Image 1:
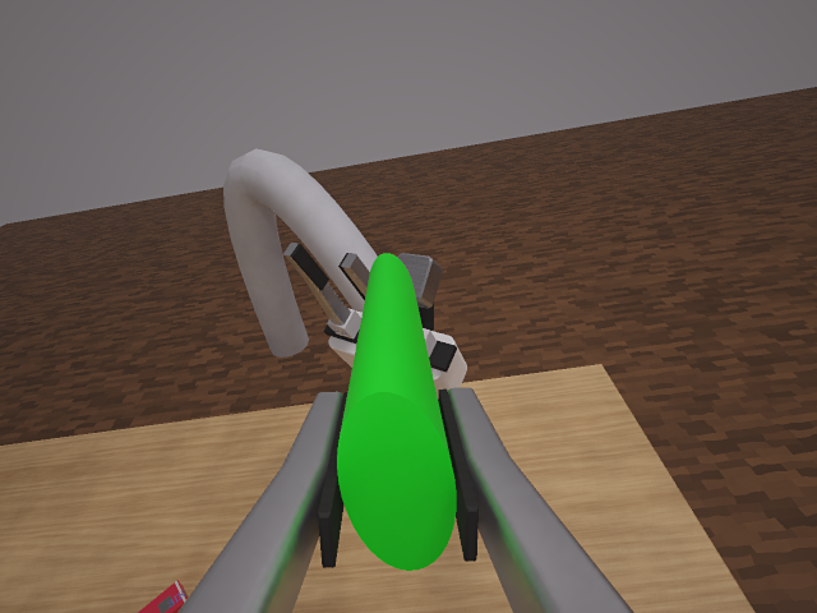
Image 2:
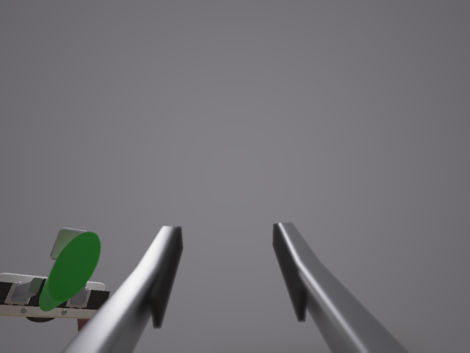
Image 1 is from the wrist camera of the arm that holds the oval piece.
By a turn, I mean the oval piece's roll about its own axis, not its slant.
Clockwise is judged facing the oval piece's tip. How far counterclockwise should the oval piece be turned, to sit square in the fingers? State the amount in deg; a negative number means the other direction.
9

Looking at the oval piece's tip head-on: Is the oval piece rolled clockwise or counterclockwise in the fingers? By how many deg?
Clockwise, 9°
